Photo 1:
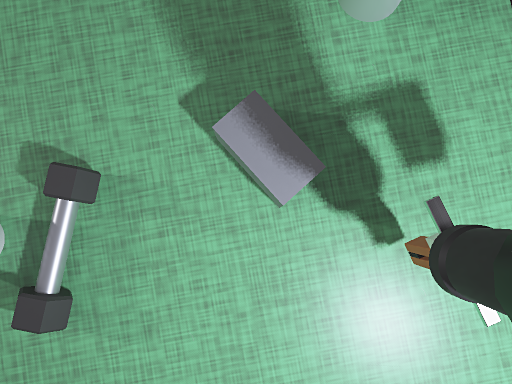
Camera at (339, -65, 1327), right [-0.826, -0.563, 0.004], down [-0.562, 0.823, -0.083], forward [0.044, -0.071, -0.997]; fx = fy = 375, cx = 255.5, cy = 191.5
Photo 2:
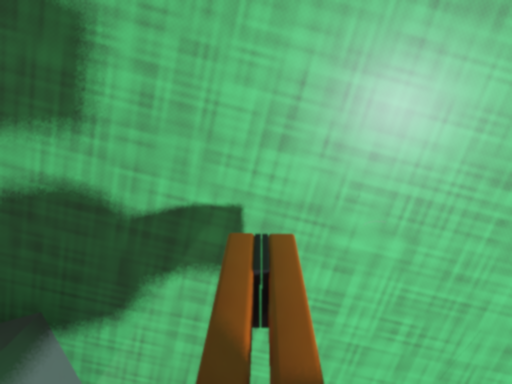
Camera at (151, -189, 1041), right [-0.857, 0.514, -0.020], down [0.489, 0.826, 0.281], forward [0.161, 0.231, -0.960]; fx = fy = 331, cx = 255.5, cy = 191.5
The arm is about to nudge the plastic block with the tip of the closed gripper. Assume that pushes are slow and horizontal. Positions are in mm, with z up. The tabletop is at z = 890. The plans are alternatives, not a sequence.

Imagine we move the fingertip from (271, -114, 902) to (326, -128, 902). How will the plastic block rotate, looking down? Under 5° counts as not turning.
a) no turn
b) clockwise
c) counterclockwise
a

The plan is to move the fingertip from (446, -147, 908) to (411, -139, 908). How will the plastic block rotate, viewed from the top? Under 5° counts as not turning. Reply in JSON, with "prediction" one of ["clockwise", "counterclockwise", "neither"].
{"prediction": "neither"}

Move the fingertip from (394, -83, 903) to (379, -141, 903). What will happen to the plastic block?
It slides, and turns clockwise by about 20° (seen from above).

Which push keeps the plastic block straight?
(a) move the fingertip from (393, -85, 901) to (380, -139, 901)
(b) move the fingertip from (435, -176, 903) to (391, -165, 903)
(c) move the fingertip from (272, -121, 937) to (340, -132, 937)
(c)
